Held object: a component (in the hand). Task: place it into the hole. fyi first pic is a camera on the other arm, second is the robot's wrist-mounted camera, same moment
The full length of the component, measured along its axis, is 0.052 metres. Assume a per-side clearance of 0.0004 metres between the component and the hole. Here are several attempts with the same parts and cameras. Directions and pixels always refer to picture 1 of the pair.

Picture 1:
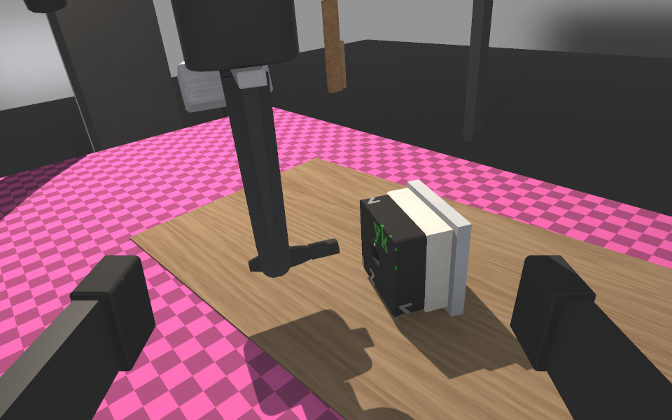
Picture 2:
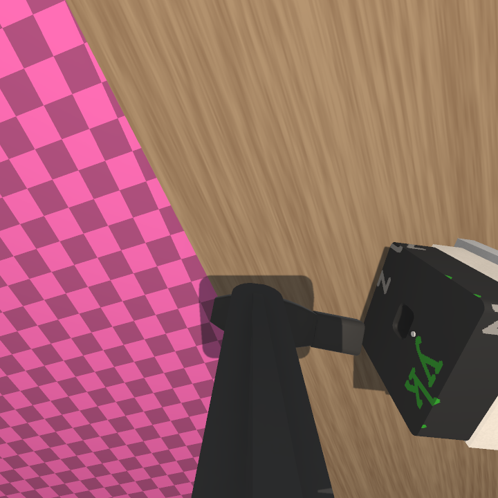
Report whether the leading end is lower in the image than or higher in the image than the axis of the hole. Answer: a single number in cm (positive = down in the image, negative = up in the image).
-1.08
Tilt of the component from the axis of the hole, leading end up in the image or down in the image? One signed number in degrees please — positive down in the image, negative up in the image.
-1
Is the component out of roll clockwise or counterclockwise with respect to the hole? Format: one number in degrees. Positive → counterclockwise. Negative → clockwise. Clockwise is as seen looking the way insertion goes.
23
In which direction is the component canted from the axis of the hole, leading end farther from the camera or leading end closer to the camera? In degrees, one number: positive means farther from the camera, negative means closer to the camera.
-4
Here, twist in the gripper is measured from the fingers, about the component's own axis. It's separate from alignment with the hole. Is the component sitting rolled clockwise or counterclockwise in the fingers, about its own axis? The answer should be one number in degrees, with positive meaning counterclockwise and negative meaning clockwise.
22
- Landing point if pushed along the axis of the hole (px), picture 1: [374, 237]

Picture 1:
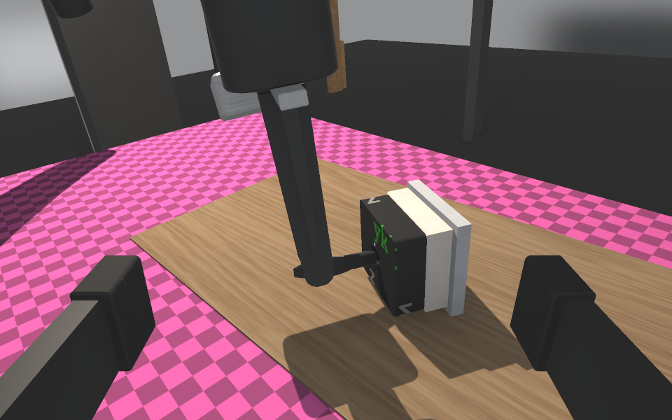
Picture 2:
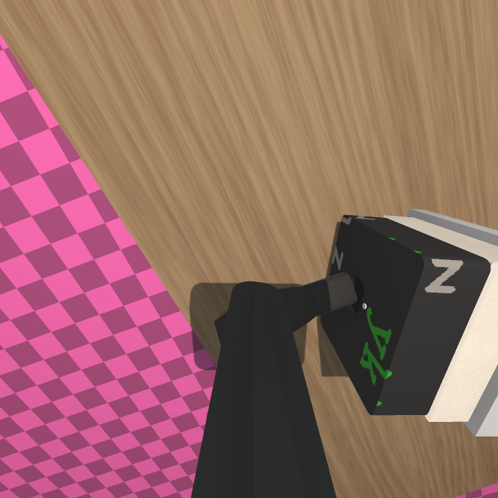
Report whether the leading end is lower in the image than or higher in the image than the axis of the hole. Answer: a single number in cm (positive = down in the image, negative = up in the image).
0.06
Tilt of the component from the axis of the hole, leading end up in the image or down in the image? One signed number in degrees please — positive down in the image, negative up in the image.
1
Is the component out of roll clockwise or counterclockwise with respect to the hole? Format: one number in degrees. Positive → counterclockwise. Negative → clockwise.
29
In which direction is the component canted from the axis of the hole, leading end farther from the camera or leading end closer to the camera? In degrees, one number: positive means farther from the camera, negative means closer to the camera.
20
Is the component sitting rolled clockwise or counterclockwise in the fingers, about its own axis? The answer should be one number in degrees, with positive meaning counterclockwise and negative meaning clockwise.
31
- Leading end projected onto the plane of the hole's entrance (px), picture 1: [374, 256]

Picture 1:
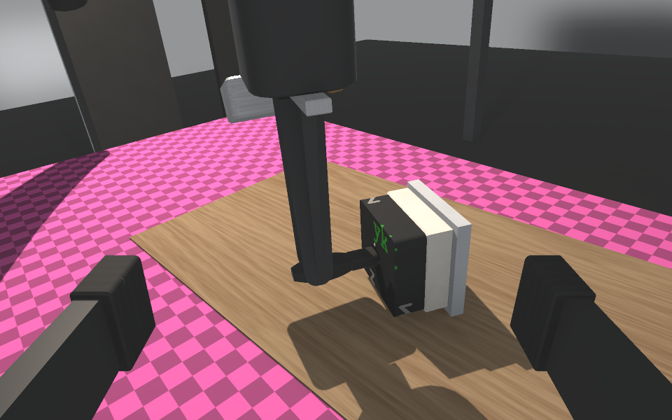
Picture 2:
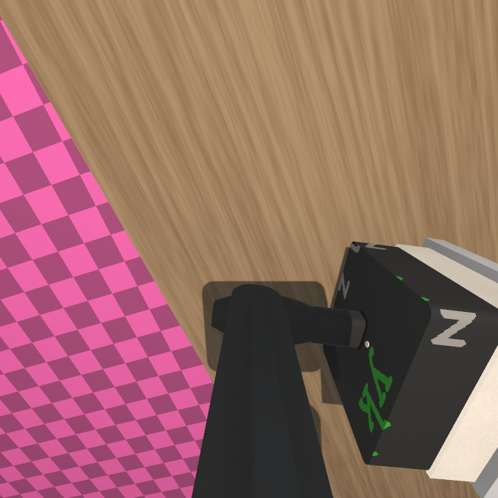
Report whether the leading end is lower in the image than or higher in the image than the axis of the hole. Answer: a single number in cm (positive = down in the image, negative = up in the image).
0.00
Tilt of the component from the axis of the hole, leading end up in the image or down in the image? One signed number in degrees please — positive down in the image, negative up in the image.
0
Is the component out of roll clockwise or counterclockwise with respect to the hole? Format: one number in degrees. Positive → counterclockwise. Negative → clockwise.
0
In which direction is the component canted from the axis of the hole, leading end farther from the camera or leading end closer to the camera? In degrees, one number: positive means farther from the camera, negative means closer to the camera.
0
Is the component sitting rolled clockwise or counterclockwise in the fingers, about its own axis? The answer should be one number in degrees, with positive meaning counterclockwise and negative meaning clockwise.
0
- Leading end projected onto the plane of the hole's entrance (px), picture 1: [375, 255]
